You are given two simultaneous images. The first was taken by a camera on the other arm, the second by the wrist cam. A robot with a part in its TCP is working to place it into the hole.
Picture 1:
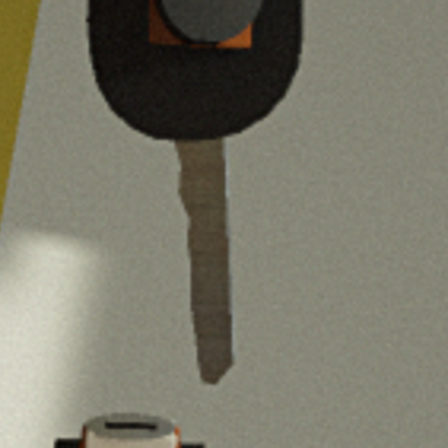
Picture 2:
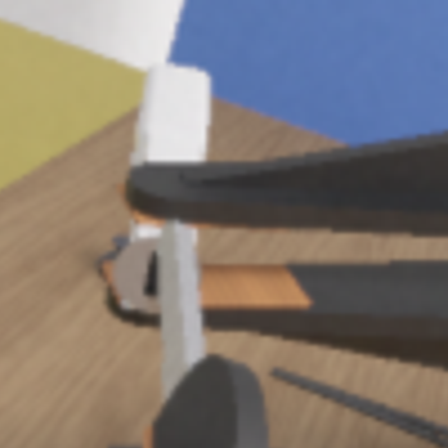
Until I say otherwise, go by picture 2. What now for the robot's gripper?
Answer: Swing the part's tail end 5° to the left and 7° toward the viewer, pivoting on its tip. Twist it 16° anticlockwise, as seen from its tail end. Move the part 1.3 mm to the left and 11.2 mm away from the viewer. Then slide it straight in.
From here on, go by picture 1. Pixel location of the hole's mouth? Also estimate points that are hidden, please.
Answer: (130, 426)
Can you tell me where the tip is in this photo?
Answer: (211, 380)
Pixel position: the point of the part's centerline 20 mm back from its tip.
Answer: (204, 241)
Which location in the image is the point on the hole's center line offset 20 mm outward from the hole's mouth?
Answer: (136, 289)
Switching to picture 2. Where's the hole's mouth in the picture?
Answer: (157, 275)
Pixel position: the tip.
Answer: (170, 231)
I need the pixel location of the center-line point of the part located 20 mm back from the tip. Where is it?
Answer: (177, 325)
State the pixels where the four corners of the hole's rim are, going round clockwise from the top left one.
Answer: (151, 250), (172, 254), (162, 299), (142, 295)
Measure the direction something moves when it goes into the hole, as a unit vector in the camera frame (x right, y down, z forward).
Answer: [0.03, -0.58, 0.81]
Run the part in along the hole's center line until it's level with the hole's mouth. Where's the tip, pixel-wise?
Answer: (171, 206)
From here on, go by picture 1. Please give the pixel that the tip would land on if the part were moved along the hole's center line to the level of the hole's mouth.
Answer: (208, 429)
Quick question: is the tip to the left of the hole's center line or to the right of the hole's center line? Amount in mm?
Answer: 11.3 mm right
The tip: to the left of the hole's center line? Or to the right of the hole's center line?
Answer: Right
